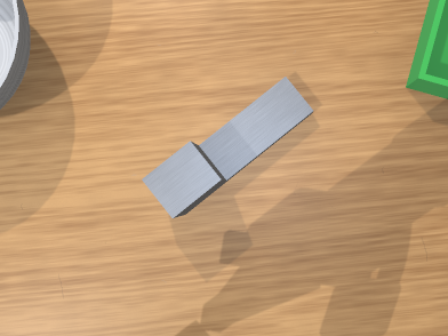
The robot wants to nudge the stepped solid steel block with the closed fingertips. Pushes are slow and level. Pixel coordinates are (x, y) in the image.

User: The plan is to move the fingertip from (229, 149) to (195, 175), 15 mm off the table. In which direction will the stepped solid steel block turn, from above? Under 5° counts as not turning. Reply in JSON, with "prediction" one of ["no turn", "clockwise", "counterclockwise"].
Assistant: {"prediction": "no turn"}

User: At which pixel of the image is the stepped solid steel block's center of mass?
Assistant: (212, 162)

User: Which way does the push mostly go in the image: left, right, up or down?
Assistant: left
